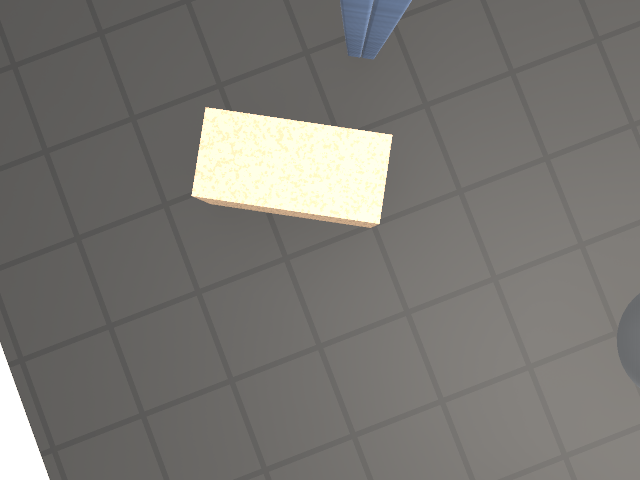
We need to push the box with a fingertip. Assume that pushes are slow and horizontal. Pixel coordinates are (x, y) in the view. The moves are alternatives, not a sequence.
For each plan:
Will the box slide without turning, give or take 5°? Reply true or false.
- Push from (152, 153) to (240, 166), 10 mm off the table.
true
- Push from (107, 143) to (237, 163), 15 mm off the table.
true
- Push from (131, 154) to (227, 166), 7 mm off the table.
true
